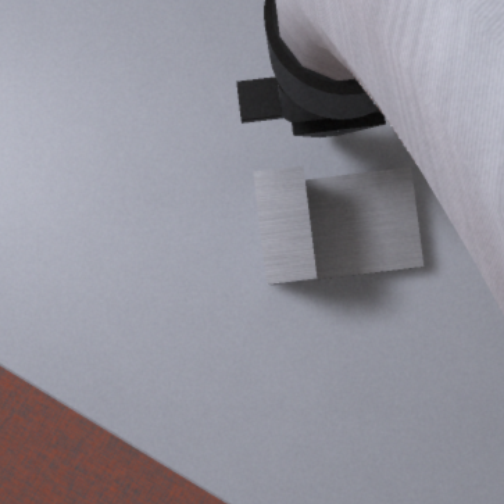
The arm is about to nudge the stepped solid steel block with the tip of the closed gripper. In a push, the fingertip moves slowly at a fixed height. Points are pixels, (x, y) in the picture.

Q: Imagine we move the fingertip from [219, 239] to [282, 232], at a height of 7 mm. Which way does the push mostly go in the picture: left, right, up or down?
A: right

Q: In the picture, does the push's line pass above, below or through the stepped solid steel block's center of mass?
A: Through it

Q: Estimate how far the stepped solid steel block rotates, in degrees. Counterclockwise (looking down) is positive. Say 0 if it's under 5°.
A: 0
